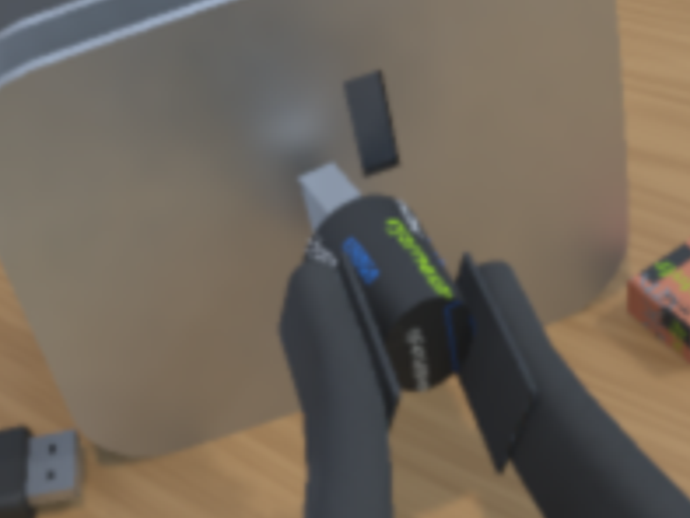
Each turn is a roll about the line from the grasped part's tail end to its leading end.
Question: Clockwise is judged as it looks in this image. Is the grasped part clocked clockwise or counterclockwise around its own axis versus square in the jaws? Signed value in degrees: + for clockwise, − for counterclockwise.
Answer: -22

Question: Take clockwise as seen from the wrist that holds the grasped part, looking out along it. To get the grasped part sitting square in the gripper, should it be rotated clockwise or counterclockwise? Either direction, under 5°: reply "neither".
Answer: Clockwise
